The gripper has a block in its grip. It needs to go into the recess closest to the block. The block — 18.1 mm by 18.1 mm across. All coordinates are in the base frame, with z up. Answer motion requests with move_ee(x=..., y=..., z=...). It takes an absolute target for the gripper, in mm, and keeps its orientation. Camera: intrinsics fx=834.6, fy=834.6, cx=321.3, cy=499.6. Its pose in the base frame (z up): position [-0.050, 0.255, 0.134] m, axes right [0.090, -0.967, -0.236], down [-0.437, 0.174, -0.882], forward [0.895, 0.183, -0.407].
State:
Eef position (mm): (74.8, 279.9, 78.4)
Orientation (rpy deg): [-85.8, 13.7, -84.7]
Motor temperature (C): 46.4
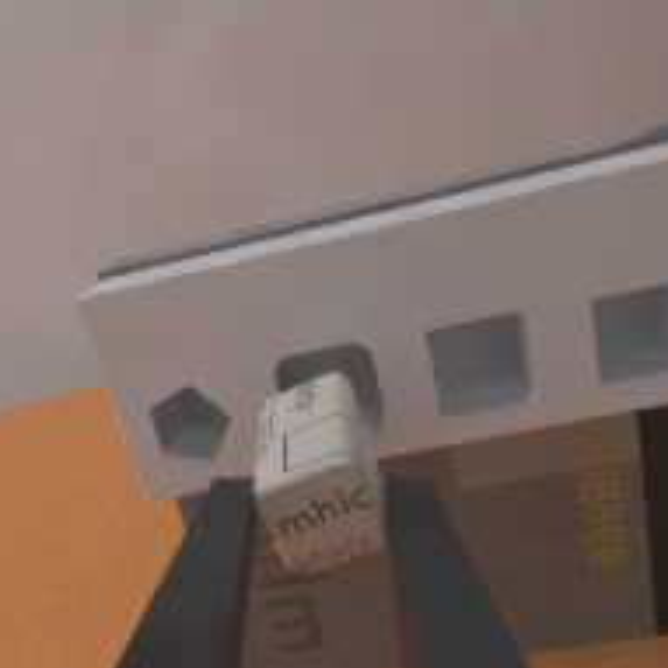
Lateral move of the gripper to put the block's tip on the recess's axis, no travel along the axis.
move_ee(x=74.8, y=277.5, z=80.7)
